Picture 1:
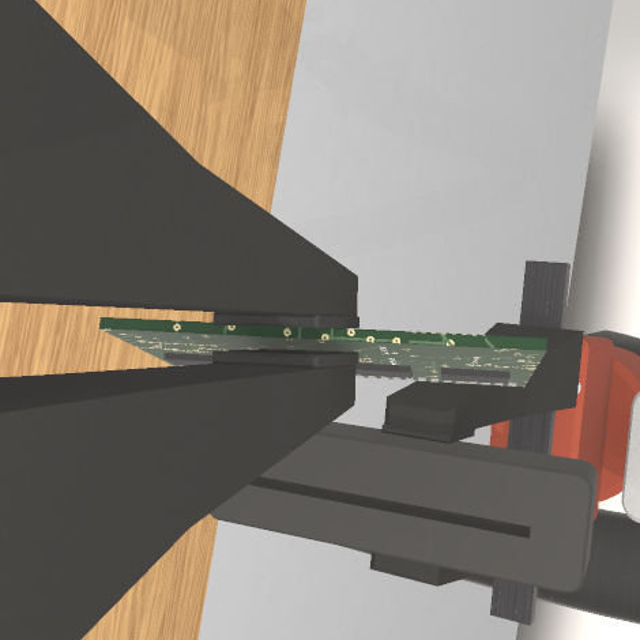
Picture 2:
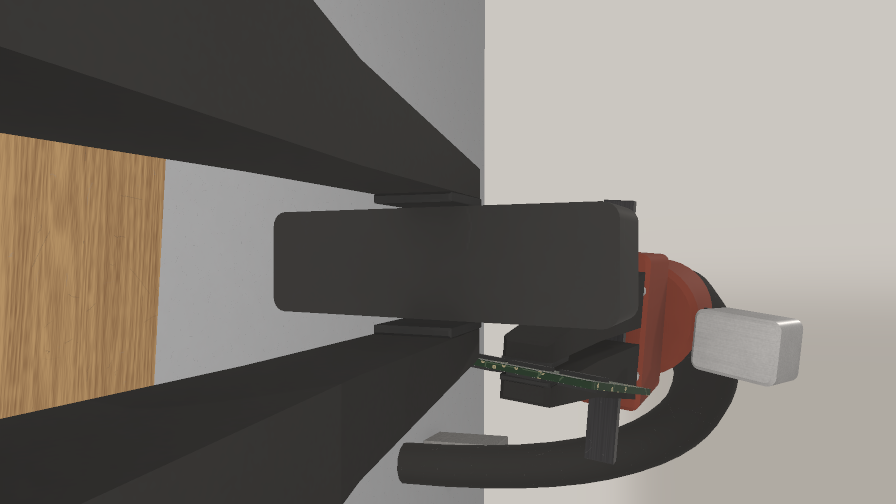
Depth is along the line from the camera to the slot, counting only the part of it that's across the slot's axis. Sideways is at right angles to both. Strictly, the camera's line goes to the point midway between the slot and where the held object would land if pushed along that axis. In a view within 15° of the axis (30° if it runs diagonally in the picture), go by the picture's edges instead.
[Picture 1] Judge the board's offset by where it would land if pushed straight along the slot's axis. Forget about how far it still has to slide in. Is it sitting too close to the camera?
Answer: Yes
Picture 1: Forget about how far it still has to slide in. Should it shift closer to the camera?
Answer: No
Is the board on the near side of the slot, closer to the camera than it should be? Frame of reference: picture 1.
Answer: Yes
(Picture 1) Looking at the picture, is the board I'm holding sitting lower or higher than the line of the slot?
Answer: higher
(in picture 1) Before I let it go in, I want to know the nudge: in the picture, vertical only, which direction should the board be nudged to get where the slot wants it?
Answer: Down
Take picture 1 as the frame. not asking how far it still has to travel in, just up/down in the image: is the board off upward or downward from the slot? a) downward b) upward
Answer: b
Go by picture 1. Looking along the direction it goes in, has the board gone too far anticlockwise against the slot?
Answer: Yes
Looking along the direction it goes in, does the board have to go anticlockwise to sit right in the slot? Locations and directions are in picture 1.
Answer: No
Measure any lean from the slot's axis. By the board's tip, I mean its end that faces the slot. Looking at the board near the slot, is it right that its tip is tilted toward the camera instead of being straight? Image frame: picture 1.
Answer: No
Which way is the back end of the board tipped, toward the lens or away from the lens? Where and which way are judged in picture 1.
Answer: Toward the lens
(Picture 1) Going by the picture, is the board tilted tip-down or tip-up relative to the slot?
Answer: tip-down
